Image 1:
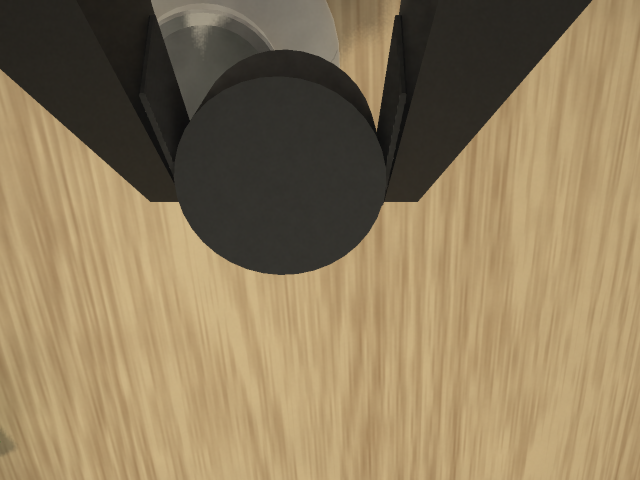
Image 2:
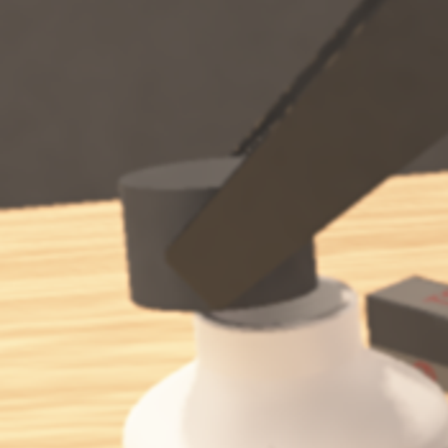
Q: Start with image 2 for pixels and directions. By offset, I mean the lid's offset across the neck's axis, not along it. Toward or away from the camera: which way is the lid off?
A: Toward the camera
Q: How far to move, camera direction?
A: 15 mm away from the camera.
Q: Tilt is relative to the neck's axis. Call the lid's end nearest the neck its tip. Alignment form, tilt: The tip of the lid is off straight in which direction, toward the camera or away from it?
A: The tip is off straight by 9° toward the camera.
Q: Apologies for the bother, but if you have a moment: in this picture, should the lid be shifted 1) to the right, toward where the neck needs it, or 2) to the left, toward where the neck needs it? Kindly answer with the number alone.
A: 1
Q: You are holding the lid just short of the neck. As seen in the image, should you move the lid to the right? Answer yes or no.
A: Yes
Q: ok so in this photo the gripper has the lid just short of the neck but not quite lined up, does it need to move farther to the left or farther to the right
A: farther to the right
